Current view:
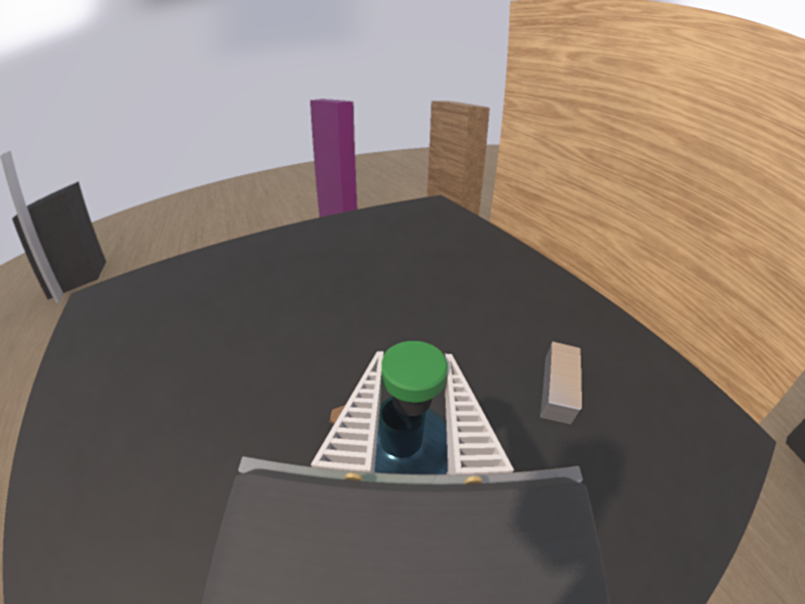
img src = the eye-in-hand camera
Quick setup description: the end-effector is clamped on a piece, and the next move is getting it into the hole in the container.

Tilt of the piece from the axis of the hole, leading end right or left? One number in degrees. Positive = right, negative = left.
0
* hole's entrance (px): (401, 413)
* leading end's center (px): (412, 399)
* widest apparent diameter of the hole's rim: 40 px
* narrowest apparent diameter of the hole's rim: 33 px
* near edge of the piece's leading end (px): (411, 415)
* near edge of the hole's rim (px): (400, 430)
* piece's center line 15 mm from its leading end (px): (413, 378)
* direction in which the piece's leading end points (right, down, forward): [-0.02, 0.79, 0.61]
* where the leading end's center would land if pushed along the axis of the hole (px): (411, 414)
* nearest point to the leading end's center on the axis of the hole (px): (402, 398)
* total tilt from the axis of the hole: 0 deg
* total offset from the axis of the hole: 4 mm
